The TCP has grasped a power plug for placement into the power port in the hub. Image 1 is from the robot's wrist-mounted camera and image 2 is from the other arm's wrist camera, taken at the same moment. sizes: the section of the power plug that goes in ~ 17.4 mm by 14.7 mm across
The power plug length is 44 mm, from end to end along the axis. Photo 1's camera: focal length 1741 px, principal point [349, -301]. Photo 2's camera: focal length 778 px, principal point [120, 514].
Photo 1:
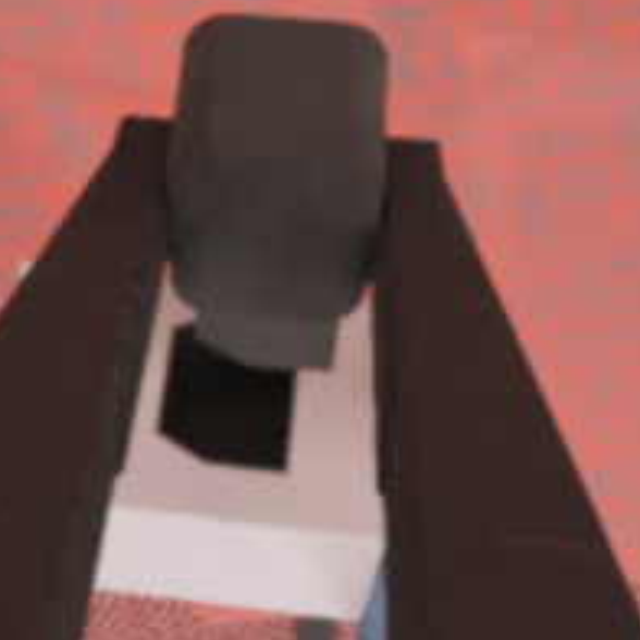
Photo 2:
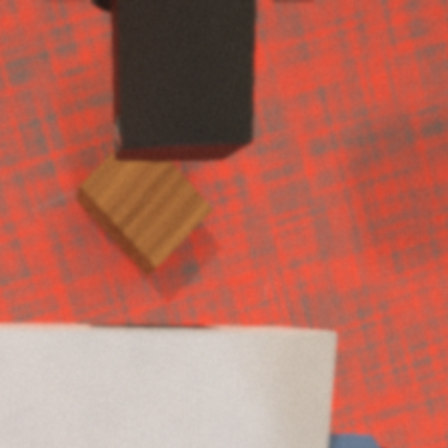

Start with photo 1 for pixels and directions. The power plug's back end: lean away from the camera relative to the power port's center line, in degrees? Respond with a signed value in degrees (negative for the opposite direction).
-4
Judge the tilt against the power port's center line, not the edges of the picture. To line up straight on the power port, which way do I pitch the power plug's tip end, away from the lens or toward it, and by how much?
Toward the lens, 4°
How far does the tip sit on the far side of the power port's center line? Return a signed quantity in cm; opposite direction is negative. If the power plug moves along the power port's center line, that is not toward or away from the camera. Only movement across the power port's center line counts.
+0.23
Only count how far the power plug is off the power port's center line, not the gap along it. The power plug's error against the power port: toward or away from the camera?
Away
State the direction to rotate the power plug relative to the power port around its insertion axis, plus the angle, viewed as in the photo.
clockwise, 2°
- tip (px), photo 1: [269, 287]
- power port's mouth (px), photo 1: [229, 386]
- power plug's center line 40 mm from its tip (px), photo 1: [280, 106]
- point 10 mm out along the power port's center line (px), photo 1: [234, 348]
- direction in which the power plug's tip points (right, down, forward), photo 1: [-0.06, 0.66, 0.74]
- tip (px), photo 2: [177, 154]
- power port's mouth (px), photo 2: [151, 326]
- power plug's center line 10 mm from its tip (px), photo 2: [177, 61]
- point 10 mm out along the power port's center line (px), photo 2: [153, 243]
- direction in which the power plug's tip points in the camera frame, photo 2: [0.03, 0.95, 0.32]
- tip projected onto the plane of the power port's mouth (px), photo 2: [172, 326]
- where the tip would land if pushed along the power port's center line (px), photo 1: [257, 370]
